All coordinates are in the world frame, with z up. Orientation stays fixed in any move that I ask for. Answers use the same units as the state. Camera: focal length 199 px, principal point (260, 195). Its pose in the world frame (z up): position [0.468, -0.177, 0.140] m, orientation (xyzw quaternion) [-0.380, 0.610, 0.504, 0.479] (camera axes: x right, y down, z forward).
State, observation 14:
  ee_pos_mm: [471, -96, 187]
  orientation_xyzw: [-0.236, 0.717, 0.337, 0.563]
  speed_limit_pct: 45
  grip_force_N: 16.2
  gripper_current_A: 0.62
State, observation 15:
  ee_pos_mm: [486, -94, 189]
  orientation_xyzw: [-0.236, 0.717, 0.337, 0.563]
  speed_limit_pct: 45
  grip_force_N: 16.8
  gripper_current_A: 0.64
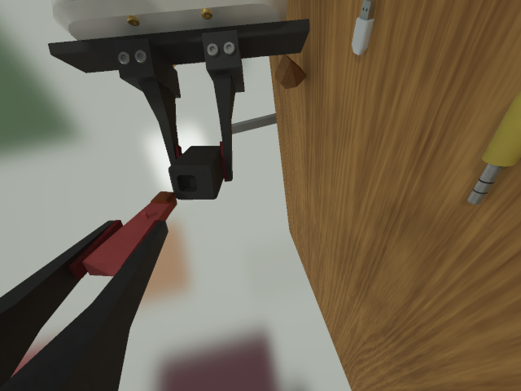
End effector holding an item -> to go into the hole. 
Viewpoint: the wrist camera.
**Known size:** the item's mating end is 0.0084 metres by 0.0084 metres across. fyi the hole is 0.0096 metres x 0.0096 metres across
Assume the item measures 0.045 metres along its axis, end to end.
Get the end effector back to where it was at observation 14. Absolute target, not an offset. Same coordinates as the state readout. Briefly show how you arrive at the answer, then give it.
Now at [486, -94, 189]
Move by [-15, -2, -2]
x: 486 - 15 = 471
y: -94 - 2 = -96
z: 189 - 2 = 187
So: [471, -96, 187]
